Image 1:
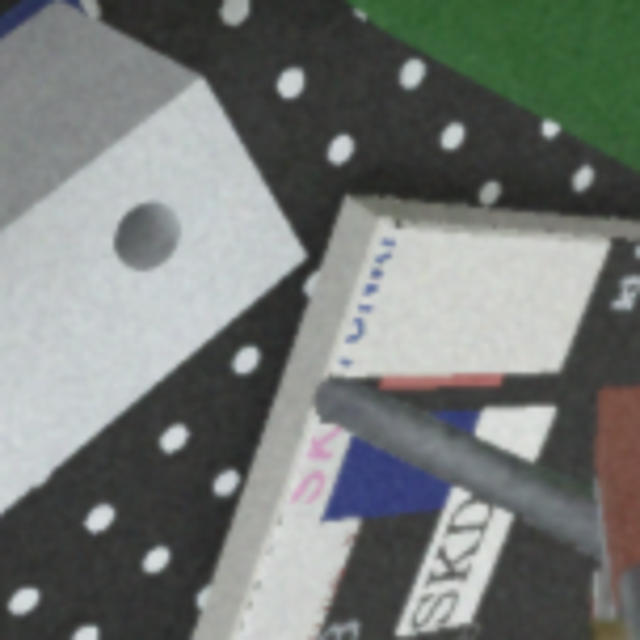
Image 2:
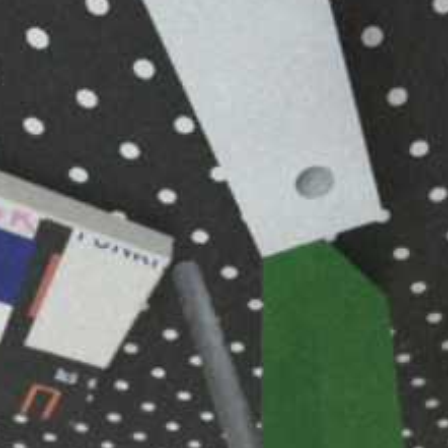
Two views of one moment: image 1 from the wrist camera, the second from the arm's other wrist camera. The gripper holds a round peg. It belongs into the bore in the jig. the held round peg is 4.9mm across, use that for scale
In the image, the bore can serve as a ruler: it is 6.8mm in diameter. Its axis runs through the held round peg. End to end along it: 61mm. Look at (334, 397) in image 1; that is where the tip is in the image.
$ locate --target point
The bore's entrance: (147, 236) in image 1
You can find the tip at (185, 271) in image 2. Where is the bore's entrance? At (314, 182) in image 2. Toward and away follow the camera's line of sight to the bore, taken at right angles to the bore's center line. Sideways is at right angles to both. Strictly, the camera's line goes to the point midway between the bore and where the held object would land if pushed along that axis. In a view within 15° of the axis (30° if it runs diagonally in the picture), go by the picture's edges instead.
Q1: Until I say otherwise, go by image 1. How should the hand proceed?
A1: Tilt the round peg's rear end 6.7° down in the image and 7.9° away from the camera, pivoting on its tip. Shift the round peg 1.6 mm up in the image and 27.1 mm toward the camera. Then push it straight in.
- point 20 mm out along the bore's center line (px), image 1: (256, 316)
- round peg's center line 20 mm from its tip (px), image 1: (447, 452)
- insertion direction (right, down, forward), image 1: [-0.59, -0.33, 0.74]
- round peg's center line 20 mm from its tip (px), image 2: (214, 356)
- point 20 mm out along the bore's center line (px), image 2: (335, 264)
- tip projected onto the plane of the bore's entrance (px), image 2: (184, 255)
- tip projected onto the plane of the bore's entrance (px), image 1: (312, 381)
